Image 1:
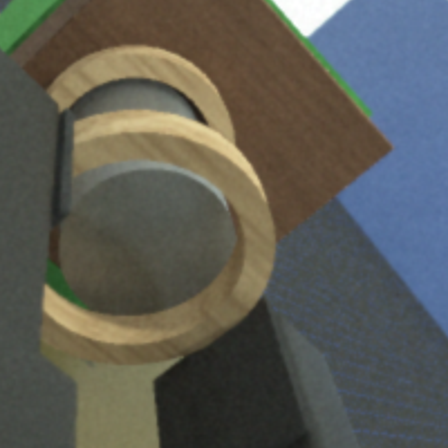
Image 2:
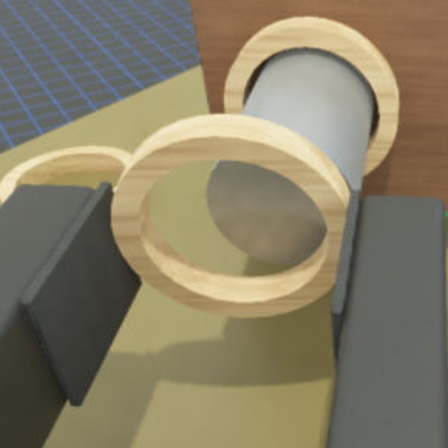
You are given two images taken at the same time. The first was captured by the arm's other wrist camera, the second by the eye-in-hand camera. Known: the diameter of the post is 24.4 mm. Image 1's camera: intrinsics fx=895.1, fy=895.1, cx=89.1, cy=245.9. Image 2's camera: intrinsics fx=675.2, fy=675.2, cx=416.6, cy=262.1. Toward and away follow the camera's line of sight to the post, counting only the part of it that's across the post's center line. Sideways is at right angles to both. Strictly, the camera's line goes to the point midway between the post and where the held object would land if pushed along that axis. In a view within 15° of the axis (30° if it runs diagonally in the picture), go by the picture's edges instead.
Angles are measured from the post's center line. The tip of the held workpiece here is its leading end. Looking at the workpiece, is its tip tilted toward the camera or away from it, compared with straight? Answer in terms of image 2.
toward

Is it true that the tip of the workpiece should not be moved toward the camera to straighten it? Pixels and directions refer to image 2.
Yes

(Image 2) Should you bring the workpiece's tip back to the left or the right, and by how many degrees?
The right, 6°

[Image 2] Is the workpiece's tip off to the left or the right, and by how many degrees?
The left, 6°

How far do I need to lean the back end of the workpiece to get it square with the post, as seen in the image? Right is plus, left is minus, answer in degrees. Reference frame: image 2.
-6°

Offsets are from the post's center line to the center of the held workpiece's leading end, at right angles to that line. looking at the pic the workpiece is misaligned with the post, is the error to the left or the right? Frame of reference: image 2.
to the left
